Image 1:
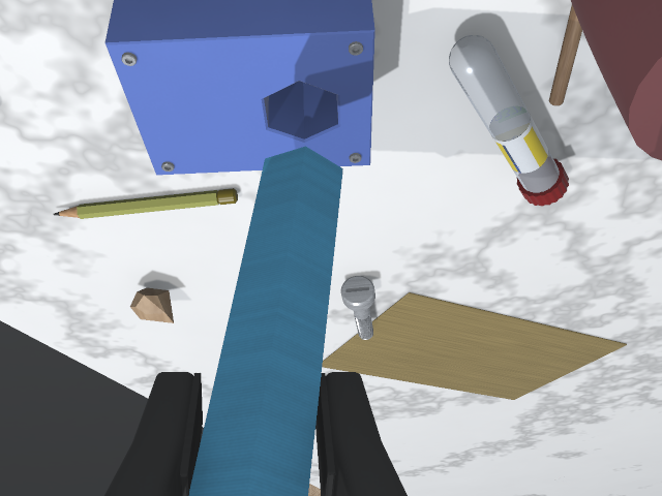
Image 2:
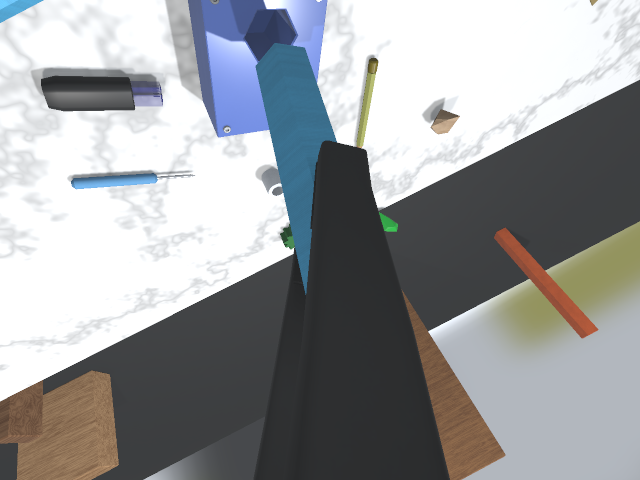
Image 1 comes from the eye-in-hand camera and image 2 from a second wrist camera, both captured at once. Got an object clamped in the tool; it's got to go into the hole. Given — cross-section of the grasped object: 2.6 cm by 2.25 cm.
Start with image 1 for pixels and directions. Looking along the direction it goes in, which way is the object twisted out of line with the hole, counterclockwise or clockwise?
It's twisted 7° clockwise out of line.
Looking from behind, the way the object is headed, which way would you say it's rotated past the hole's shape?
Clockwise.
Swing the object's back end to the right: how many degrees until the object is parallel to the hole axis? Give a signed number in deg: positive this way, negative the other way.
7
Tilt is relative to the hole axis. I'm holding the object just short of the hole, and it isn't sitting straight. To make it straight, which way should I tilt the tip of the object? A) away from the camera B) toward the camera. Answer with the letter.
B
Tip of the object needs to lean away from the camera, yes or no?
No
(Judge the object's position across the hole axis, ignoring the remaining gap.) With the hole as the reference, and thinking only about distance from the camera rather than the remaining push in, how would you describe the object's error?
Closer to the camera than the target
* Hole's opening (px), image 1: (302, 113)
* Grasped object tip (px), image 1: (302, 180)
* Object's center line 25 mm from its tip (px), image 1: (292, 243)
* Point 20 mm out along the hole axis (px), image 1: (302, 161)
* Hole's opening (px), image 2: (271, 36)
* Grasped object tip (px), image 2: (284, 69)
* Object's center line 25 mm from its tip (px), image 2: (295, 107)
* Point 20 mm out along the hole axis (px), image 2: (285, 56)
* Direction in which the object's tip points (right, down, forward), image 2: [-0.22, -0.85, 0.47]
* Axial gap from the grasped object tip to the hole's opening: 31.1 mm
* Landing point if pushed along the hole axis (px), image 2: (262, 37)
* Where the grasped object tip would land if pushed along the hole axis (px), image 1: (301, 102)
